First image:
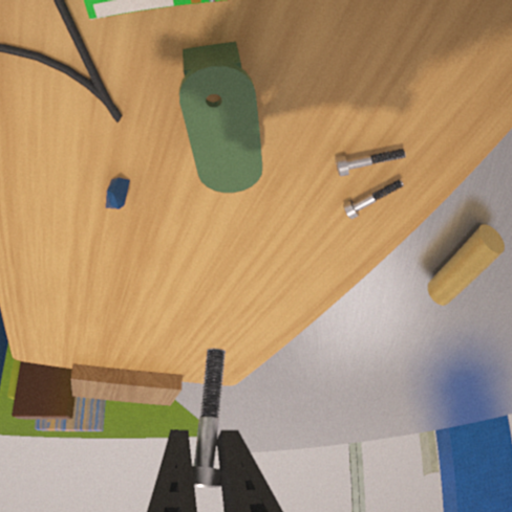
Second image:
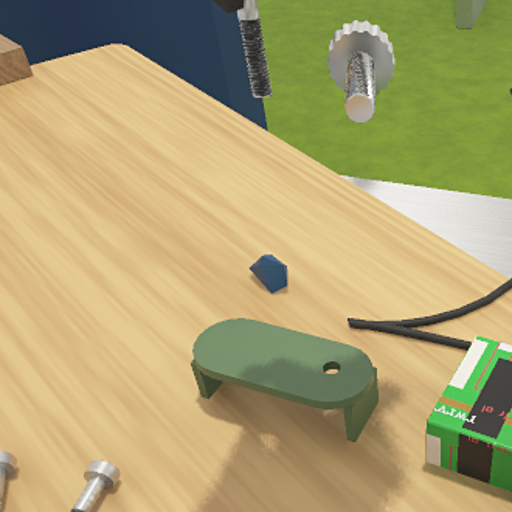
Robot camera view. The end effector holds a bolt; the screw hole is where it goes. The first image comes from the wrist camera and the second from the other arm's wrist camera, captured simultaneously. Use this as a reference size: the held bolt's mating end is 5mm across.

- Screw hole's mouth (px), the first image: (213, 100)
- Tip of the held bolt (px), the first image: (216, 350)
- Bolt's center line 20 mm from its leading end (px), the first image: (208, 430)
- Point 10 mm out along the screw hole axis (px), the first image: (215, 117)
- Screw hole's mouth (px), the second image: (331, 367)
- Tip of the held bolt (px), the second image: (262, 95)
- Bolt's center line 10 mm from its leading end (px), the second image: (254, 51)
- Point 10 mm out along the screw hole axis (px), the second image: (328, 345)
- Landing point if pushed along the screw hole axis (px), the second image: (305, 350)
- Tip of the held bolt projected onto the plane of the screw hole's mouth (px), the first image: (206, 127)
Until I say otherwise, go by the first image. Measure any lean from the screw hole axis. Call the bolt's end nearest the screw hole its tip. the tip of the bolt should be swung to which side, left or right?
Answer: left
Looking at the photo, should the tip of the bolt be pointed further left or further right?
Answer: It should be pointed further left.
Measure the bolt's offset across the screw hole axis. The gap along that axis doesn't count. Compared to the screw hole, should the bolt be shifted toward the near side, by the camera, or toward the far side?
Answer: Toward the near side, 12.2 mm.
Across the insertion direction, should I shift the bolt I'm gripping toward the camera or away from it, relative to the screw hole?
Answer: I should shift it toward the camera.
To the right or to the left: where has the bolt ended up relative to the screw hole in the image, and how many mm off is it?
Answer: To the left, 3.3 mm
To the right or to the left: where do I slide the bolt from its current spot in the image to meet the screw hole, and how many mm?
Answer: To the right, 3.3 mm
